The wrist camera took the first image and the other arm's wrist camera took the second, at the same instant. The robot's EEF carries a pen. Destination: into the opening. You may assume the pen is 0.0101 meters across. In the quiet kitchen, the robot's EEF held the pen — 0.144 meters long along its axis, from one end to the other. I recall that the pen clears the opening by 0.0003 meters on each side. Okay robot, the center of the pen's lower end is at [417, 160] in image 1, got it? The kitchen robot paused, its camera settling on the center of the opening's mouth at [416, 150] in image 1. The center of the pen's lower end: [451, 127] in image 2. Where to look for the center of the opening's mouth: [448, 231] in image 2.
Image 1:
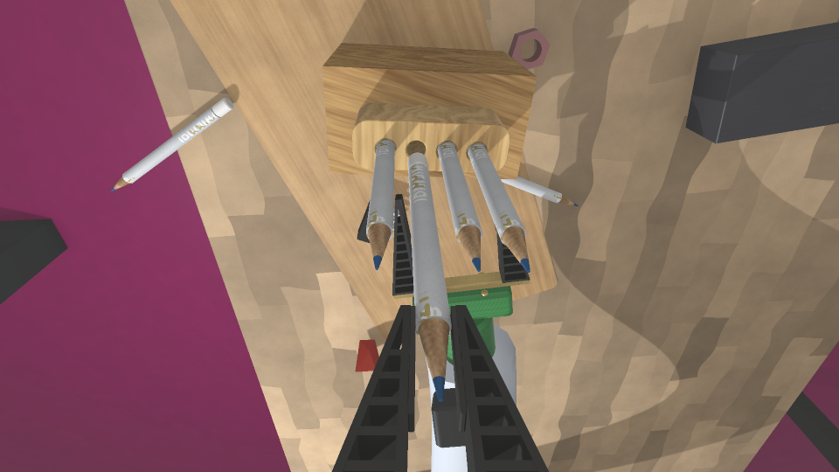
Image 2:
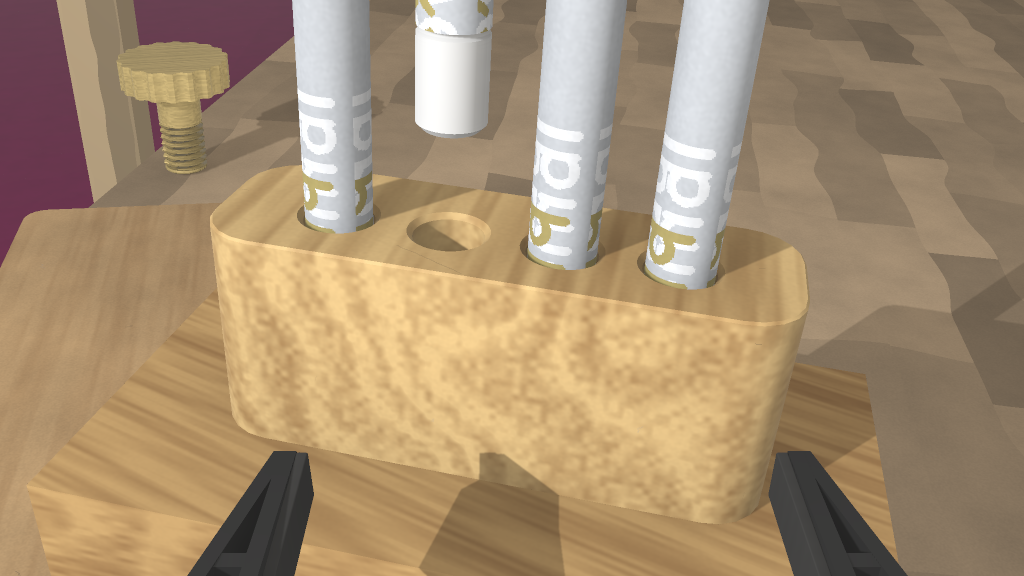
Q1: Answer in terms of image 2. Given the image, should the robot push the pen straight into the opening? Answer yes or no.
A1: Yes. It's lined up and straight, so push it straight in.
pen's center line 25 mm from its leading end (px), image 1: [419, 181]
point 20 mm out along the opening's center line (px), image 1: [417, 164]
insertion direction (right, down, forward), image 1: [-0.04, -0.53, 0.84]
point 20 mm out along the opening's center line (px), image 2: [452, 101]
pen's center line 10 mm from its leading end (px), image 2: [453, 56]
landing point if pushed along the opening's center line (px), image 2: [448, 230]
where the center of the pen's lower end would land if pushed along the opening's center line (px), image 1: [416, 149]

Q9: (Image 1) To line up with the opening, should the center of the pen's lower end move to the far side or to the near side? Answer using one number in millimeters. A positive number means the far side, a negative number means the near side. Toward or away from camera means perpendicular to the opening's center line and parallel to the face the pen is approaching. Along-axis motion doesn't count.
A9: 0.2
